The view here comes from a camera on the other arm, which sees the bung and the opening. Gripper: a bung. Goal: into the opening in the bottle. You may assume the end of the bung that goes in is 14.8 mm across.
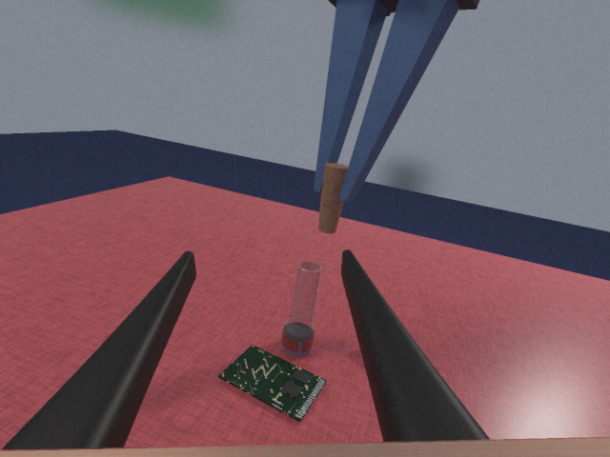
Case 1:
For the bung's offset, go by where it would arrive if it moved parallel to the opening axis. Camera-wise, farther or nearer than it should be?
Nearer
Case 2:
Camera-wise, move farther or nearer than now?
Farther
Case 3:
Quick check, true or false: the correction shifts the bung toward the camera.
False
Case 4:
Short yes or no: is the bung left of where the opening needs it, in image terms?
No
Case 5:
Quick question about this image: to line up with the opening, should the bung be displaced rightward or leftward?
It should be displaced leftward.
